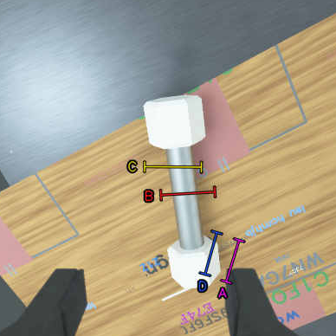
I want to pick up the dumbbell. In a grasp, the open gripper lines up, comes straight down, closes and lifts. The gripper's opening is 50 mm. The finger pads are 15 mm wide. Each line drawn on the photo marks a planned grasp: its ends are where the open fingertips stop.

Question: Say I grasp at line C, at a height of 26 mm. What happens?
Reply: It slips out of the fingers as they lift.
